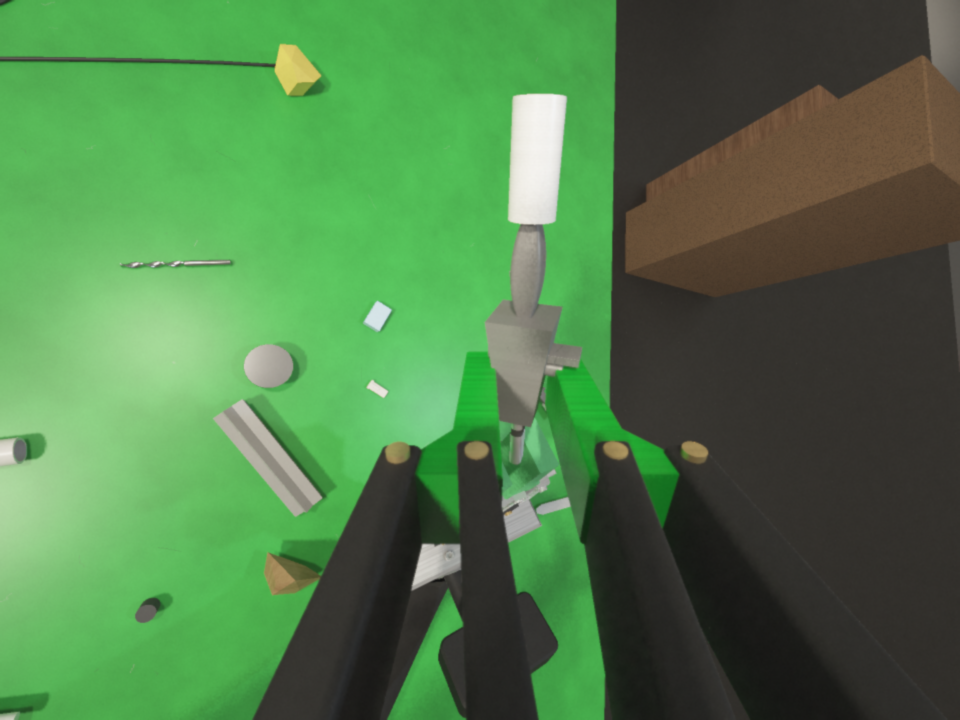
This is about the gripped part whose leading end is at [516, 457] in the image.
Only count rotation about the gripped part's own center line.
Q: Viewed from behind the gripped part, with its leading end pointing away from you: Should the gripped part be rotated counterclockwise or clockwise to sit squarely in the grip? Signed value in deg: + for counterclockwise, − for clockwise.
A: 18
